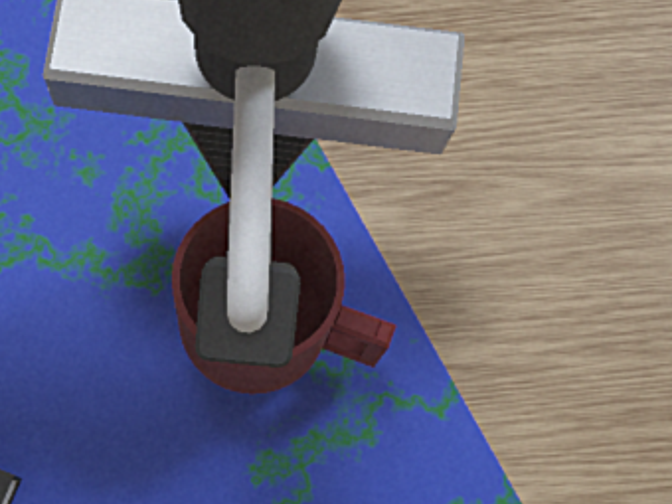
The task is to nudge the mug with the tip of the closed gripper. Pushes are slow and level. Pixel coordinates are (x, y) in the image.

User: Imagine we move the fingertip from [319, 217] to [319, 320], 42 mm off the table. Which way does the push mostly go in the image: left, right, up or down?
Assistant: down

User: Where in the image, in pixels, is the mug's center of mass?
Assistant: [266, 308]

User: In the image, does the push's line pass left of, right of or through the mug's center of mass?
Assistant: Right of it

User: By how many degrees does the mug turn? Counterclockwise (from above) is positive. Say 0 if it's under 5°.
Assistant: -32
